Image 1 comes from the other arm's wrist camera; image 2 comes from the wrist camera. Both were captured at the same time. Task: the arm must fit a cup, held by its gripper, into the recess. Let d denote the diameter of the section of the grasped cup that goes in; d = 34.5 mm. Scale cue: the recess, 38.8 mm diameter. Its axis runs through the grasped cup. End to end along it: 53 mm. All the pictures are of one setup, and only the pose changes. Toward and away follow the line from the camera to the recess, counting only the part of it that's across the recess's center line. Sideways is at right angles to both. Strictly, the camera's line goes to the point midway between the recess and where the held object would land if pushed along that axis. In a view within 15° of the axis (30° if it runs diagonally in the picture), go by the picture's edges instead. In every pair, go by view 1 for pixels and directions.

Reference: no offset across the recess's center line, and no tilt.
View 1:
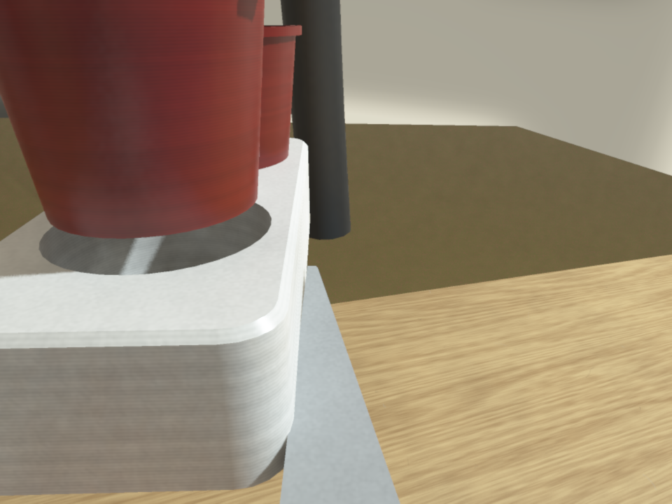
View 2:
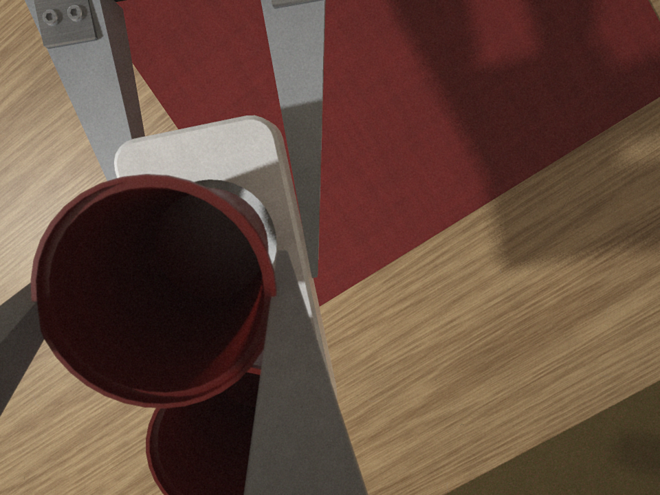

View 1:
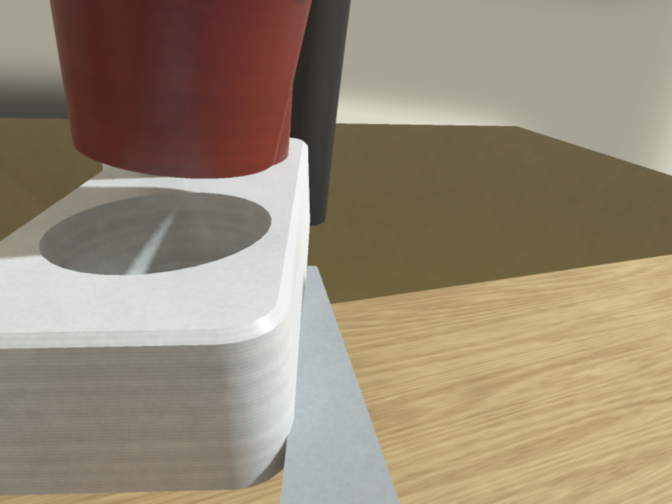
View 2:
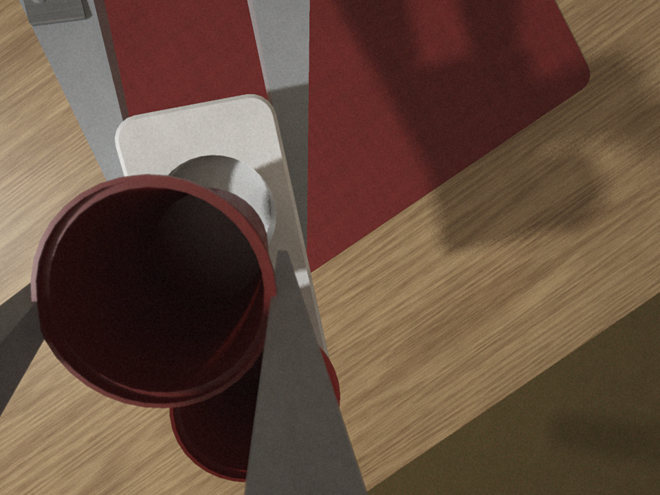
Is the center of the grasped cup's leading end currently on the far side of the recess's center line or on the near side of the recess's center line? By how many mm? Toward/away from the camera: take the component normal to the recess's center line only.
far side, 5.7 mm
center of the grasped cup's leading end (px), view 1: x=179, y=146
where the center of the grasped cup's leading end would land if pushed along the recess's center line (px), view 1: x=188, y=212
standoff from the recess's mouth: 12.6 mm

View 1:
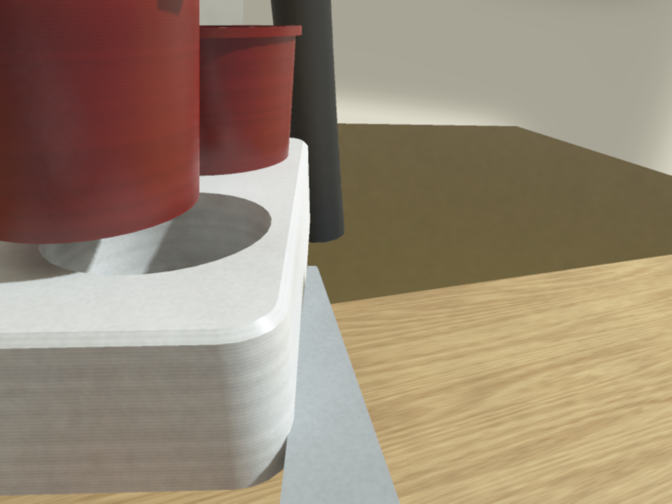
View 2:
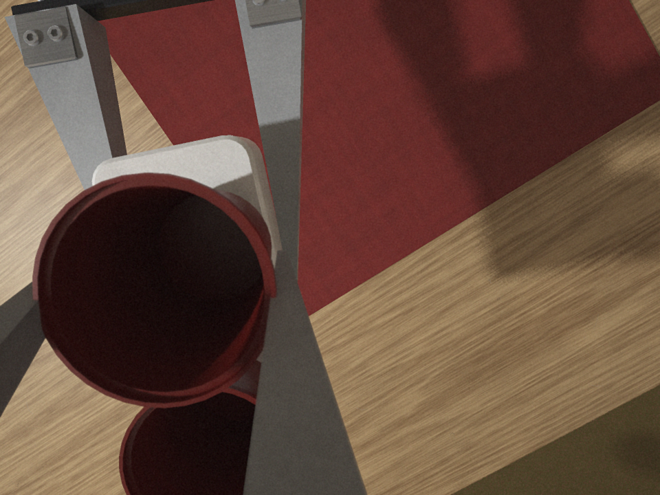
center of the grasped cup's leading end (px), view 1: x=93, y=201
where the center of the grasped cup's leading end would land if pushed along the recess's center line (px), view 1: x=99, y=233
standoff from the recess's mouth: 5.8 mm

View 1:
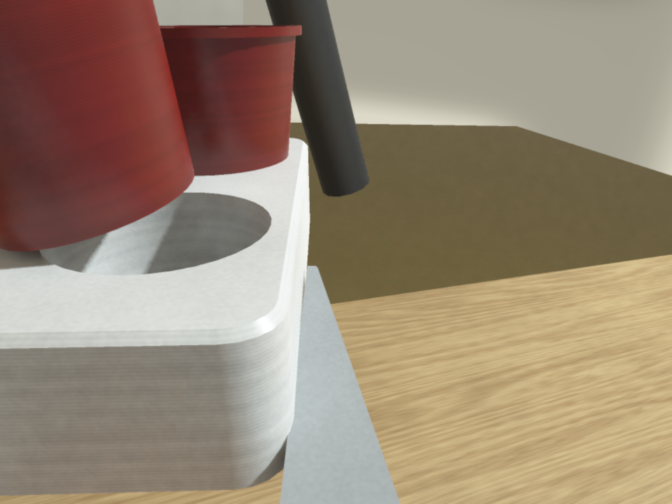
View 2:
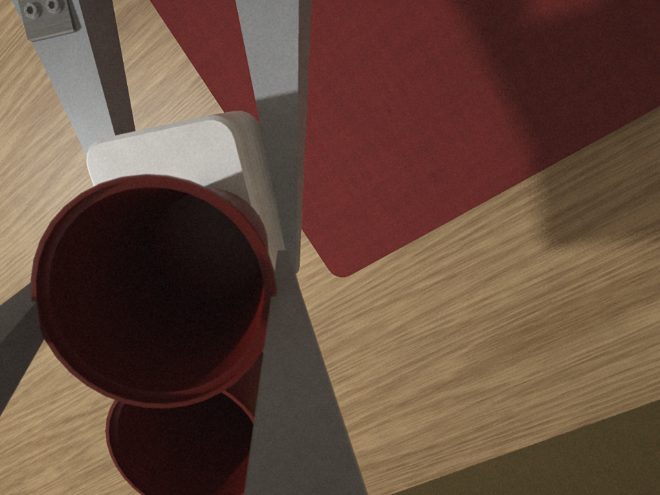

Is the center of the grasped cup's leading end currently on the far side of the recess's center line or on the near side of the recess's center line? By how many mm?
far side, 5.4 mm
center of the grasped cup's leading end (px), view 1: x=98, y=200
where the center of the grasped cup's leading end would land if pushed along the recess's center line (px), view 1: x=103, y=223
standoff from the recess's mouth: 4.3 mm
